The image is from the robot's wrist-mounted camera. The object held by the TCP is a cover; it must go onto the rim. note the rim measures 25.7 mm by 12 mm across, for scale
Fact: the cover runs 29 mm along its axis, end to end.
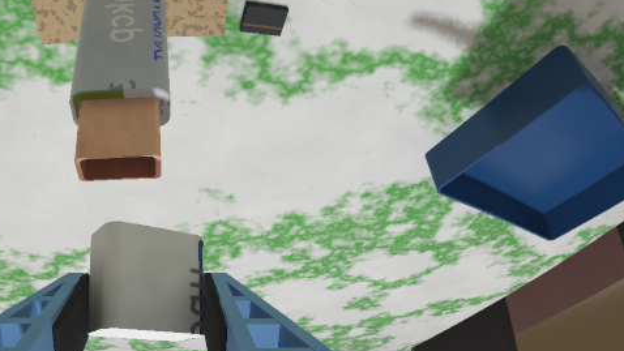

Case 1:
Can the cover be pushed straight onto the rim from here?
No. Swing the cover's tail end 9 degrees closer to the camera, pivoting on its leading end. Twist it 28 degrees counterclockwise, as seen from its tail end. Move the cover 8.8 mm left and 6.8 mm closer to the camera. Then guide it straight on.
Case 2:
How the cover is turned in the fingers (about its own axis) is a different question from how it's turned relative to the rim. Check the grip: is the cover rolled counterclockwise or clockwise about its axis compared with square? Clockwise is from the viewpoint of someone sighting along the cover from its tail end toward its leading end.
clockwise
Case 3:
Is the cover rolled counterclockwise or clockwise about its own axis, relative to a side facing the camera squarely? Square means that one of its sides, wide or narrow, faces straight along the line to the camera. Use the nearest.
clockwise
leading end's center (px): (147, 237)
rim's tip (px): (118, 168)
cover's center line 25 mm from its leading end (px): (146, 321)
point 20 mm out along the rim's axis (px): (117, 225)
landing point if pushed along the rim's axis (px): (146, 181)
